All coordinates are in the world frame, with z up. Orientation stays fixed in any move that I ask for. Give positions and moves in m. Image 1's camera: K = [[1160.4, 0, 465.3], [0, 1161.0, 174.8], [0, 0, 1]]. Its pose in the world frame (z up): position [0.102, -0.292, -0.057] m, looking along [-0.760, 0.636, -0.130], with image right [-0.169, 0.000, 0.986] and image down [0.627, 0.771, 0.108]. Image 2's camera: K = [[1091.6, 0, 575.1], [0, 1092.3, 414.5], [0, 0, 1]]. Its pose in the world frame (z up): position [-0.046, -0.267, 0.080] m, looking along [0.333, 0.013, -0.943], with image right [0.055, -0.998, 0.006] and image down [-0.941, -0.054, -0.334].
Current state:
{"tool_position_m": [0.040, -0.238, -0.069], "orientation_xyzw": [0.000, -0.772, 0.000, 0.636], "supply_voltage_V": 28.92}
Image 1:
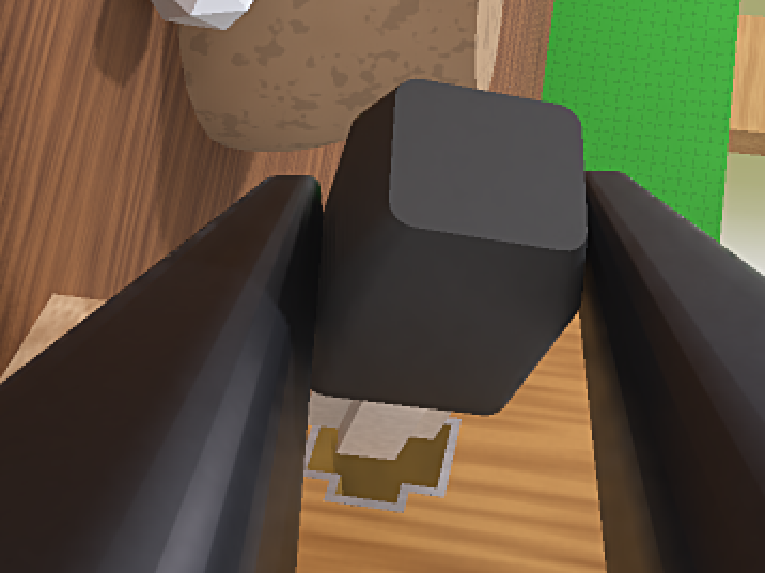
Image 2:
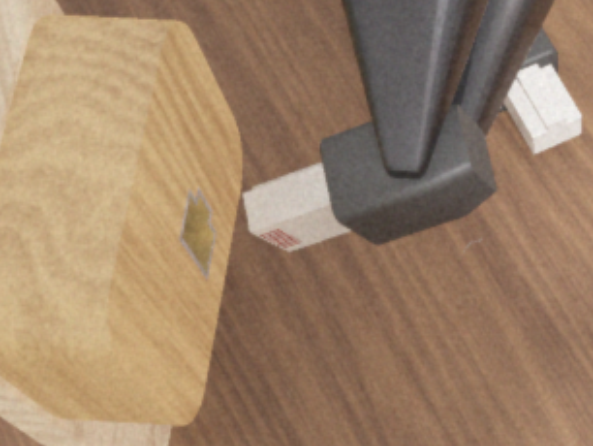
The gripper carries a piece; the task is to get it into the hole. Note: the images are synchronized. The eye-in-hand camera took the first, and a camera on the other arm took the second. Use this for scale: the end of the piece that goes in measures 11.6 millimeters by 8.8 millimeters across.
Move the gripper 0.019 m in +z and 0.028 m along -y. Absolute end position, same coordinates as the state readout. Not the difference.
[0.040, -0.266, -0.050]
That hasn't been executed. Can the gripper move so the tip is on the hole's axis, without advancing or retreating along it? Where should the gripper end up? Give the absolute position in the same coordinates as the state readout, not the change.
[0.037, -0.238, -0.069]
